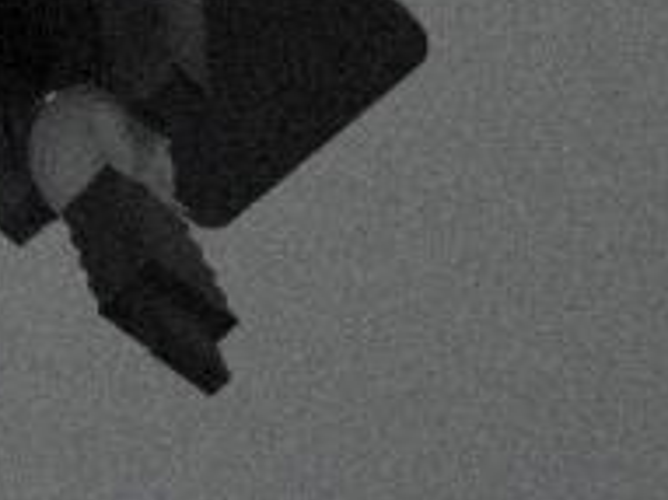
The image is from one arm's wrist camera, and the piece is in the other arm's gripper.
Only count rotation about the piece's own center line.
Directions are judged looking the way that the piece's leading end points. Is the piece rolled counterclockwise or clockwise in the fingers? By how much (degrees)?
Clockwise, 5°
